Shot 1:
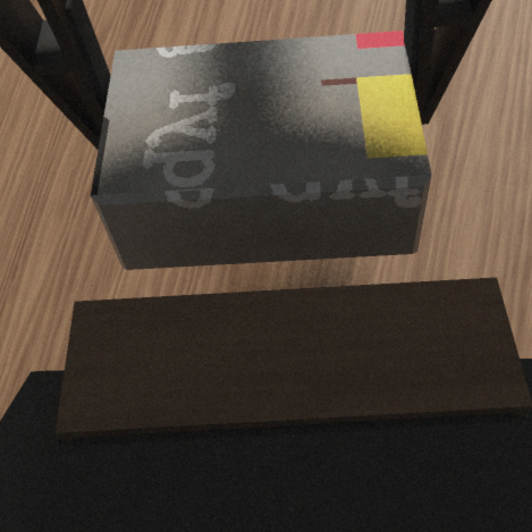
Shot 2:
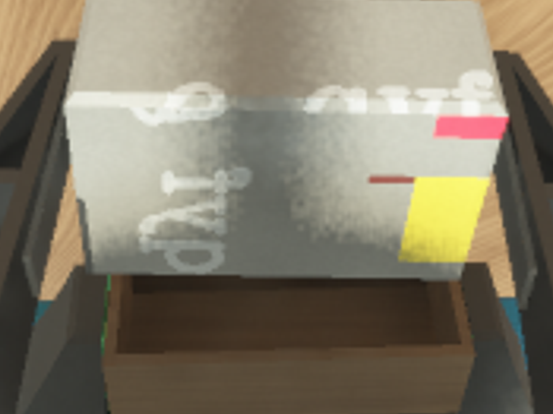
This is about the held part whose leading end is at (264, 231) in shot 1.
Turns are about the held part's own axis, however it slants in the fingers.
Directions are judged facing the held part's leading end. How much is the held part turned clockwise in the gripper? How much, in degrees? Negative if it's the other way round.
+2
